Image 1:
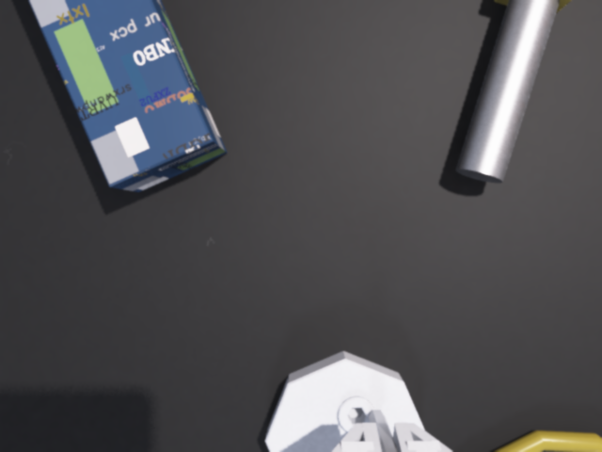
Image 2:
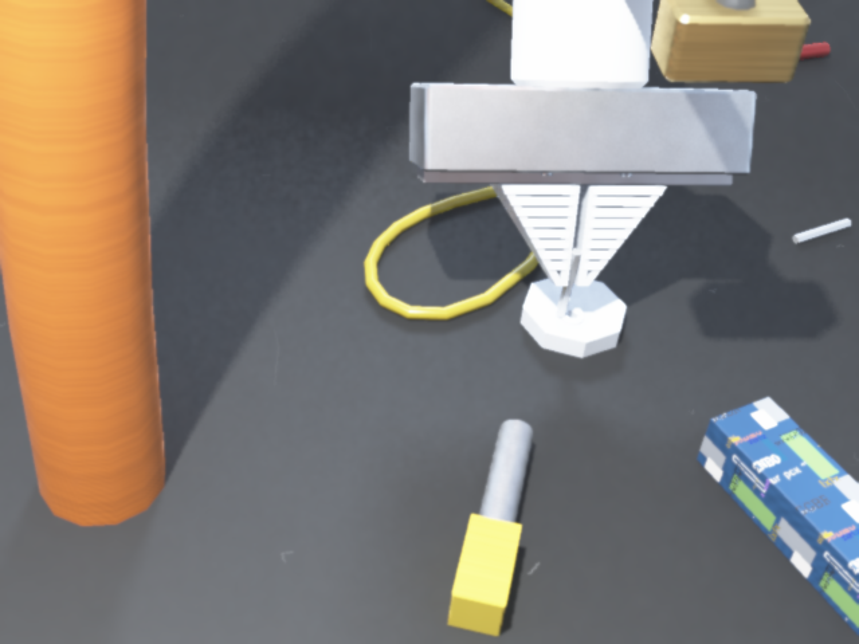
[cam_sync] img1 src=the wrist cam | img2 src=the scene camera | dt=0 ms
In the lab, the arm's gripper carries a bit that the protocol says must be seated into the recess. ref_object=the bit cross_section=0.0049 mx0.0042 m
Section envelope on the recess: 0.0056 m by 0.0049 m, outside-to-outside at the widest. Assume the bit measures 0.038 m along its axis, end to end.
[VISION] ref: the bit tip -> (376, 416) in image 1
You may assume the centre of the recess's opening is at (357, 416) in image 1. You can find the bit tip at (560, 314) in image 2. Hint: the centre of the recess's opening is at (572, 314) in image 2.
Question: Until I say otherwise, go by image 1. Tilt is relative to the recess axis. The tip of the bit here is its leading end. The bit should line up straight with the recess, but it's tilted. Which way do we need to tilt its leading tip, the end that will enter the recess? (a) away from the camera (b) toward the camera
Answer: b
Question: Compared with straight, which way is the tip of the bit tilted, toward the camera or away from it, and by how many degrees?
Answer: Away from the camera, 4.0°
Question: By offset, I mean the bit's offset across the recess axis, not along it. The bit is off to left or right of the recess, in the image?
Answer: Right
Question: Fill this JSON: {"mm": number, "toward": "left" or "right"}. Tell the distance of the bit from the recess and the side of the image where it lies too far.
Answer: {"mm": 5.6, "toward": "right"}
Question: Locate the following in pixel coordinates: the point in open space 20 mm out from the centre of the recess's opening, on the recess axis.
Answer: (363, 445)
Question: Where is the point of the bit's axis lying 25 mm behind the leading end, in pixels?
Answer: (386, 447)
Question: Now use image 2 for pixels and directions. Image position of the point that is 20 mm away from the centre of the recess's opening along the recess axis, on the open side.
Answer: (580, 280)
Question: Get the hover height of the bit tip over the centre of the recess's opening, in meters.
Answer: 0.0003 m
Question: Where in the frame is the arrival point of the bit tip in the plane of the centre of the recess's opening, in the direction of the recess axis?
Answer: (560, 314)
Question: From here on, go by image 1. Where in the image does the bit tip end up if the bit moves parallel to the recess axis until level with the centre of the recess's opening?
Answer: (376, 416)
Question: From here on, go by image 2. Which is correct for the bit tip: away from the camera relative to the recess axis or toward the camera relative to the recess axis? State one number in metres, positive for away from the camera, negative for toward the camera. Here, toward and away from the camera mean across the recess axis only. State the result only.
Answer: -0.0019
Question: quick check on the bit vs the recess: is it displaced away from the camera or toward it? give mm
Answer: toward the camera, 1.9 mm
